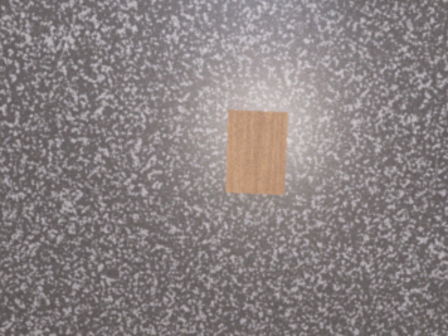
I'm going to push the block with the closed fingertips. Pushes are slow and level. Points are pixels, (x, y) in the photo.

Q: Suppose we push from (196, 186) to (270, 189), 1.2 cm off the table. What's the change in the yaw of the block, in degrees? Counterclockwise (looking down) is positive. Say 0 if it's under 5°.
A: 52
